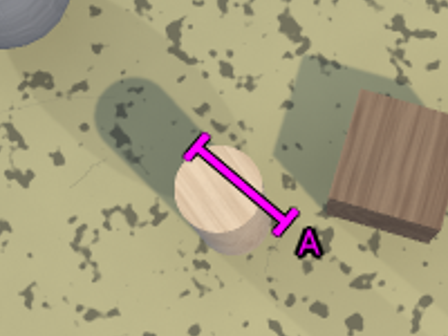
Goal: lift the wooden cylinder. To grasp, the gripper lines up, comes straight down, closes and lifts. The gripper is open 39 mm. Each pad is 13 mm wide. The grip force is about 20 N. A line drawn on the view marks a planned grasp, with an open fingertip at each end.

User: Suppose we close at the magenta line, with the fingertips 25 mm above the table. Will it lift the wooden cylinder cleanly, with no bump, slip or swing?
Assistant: Yes
